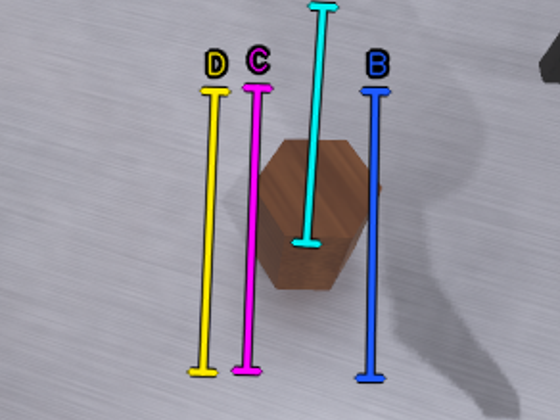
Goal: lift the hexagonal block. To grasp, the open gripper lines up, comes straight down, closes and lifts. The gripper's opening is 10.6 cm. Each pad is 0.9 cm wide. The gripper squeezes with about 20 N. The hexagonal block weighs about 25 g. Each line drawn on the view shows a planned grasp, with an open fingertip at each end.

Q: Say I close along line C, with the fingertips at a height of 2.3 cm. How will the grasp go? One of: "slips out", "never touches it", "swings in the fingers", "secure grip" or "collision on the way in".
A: slips out
